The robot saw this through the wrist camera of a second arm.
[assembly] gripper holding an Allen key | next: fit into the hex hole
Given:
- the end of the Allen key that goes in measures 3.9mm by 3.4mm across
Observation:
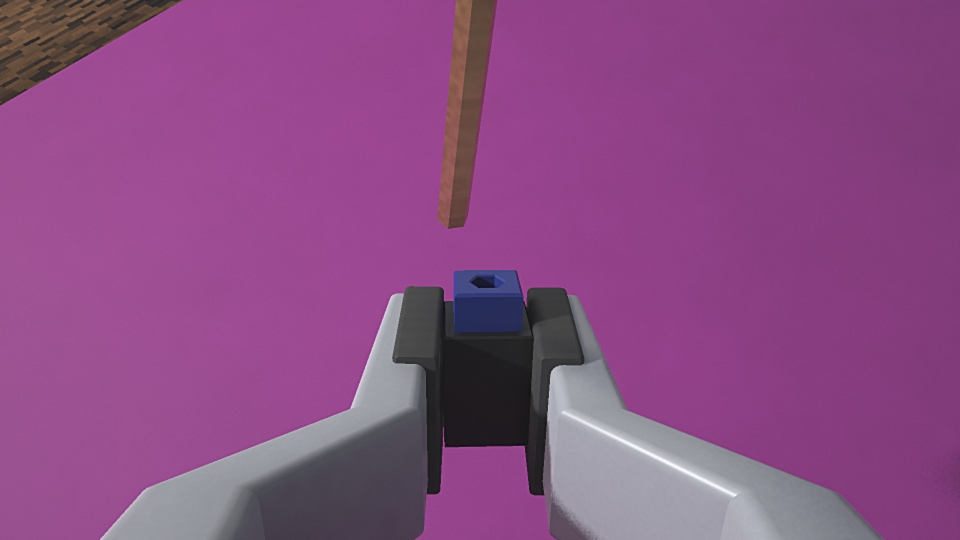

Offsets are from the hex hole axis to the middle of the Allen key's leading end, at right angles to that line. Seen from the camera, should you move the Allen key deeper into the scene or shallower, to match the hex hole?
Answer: Deeper
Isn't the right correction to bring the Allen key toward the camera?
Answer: No
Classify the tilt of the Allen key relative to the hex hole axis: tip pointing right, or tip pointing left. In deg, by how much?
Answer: 5.1° left
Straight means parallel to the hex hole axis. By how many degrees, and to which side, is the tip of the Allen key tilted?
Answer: 5.1° to the left
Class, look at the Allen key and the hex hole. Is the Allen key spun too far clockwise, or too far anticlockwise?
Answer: anticlockwise
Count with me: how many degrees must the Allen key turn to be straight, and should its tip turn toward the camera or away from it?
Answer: 28.1 degrees, toward the camera.
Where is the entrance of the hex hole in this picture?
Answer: [487, 281]
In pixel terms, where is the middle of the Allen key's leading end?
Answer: [452, 219]
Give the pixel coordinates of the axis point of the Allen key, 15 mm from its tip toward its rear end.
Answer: [463, 124]
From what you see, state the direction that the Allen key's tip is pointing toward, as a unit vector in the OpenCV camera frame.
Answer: [-0.10, 0.62, 0.78]
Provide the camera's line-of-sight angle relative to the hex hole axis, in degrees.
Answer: 65.6
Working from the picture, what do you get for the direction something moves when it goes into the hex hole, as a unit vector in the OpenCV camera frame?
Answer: [-0.01, 0.92, 0.40]
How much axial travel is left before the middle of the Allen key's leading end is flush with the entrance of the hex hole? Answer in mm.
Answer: 11.6 mm
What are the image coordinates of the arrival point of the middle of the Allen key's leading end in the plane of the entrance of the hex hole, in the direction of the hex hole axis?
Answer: [452, 303]
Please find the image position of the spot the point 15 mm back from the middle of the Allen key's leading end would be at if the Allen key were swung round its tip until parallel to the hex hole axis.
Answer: [452, 95]
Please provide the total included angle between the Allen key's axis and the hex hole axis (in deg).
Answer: 28.6
